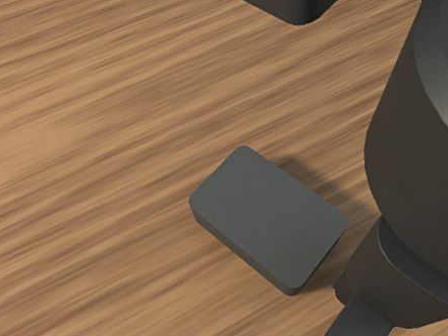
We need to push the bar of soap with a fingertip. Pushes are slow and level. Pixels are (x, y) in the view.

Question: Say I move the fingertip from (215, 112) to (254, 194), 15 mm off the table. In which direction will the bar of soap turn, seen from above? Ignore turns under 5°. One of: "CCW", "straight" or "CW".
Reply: straight
